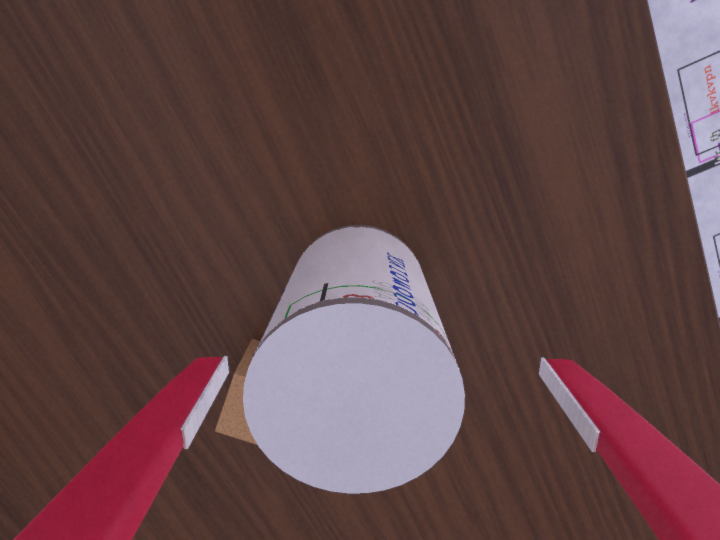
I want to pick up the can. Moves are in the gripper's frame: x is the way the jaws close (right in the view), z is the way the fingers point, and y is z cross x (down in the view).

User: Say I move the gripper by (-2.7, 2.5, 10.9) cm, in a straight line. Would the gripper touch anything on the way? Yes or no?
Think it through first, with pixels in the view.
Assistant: Path of the gripper's tip: (383, 365) to (317, 293)
Height above the table: 14.5 cm to 3.6 cm
After 6.1 cm, a finger hits the can at (448, 350).
Answer: Yes

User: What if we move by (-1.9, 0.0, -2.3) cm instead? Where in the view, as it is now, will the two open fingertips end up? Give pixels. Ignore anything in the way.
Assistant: (91, 427) and (483, 430)

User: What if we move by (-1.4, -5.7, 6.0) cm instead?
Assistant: (221, 112) and (448, 113)

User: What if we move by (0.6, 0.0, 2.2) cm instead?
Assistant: (271, 324) and (532, 326)

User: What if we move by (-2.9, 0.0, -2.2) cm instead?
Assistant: (45, 421) and (429, 424)
